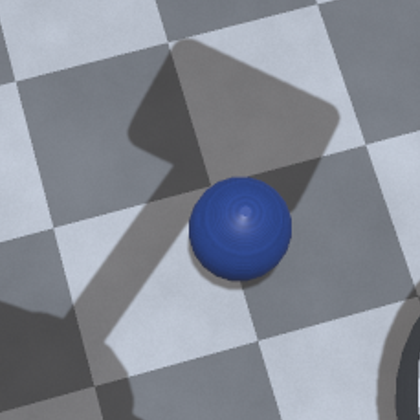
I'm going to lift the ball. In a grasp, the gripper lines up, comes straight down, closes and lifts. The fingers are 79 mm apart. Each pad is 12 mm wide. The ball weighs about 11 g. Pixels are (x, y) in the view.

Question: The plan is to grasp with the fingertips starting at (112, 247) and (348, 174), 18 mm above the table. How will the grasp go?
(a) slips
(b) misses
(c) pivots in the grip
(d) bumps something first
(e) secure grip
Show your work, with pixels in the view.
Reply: Way in: clear.
The fingers overlap it by 14 mm from their tips.
Width at the pads: 31 mm
Once gripped, the pads press on it about 10° from head-on.
Weight: about 11 g
Center of mass: (239, 229), 6 mm horizontally from the middle of where it's gripped
The pads can hold that.
Answer: e
